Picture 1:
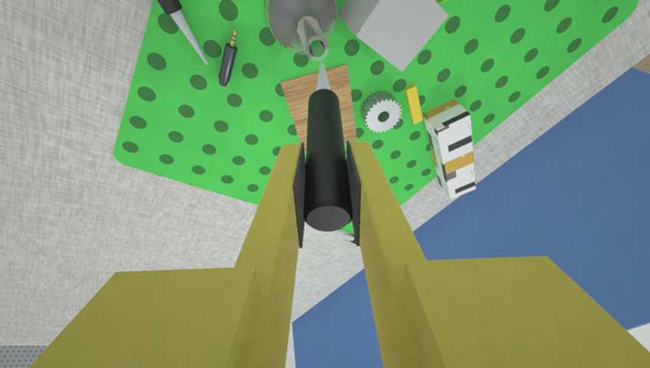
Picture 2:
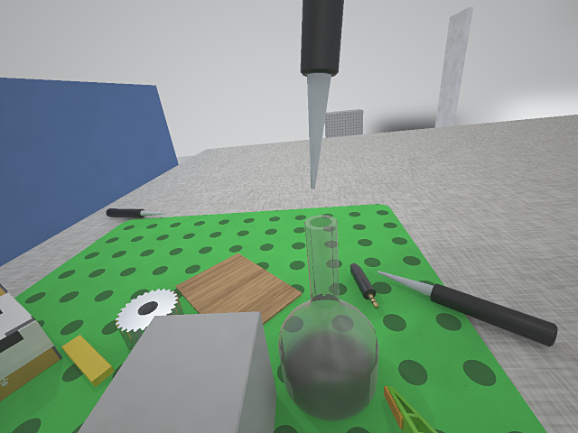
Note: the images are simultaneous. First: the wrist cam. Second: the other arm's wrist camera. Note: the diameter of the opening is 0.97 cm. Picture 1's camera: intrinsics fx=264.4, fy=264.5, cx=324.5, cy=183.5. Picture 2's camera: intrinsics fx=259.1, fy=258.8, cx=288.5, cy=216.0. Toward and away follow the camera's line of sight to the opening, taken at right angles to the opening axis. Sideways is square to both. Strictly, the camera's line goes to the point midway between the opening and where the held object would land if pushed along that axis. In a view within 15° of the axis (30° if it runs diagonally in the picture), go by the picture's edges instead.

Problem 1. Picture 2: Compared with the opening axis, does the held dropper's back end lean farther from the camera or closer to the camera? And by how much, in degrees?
farther, 6°

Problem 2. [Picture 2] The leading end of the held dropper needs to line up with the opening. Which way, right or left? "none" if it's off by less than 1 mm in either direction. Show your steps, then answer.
Tip at (312,188), opening at (320,221)
Gap along the axis ≈ 14.8 mm
Pushed straight in, it lands at (314,219)
Its miss has a component of 5.6 px left
Scale that way ≈ 2.27 px/mm
Offset = 5.6 / 2.27 = 2.5 mm
Answer: right

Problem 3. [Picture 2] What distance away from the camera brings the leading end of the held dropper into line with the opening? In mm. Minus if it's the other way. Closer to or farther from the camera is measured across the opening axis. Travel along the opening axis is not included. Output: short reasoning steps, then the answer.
Picture 2: tip at (312,188), opening at (320,221)
Picture 1: tip at (322,64), opening at (317,48)
Let g be the gap along the axis, d the offset away from picture 2's camera, and s the offset to the right in picture 2
s ≈ -2.5 mm
In picture 2 it looks 14.3 mm out along the axis: 0.89 g + 0.45 d + 0.01 s = 14.3
In picture 1 it looks -1.0 mm across the axis (right is positive): -0.87 d - 0.49 s = -1.0
Solving: g = 14.8 mm, d = 2.6 mm
Answer: -2.6

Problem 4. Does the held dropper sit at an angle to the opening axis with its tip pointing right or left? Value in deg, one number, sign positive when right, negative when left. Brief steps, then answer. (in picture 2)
Tip at (312,188)
50 mm back along its center line: (320,52)
If it were straight, that would be at (304,50)
The difference has a component of 16.4 px right
At about 2.88 px/mm, that's 16.4 / 2.88 = 5.7 mm
Its back end leans asin(5.7 / 50) = 7° that way, so its tip points left
Answer: -7
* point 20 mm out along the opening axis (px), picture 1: (322,61)
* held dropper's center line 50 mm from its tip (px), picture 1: (324,110)
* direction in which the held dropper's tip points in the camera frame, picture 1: [-0.02, -0.72, 0.70]
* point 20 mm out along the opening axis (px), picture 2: (318,178)
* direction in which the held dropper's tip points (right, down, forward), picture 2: [-0.02, 0.94, 0.34]
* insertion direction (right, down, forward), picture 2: [0.10, 0.90, 0.42]
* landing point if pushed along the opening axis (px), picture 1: (318,54)

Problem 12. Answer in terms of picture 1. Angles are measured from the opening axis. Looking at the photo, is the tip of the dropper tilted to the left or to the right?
To the right.
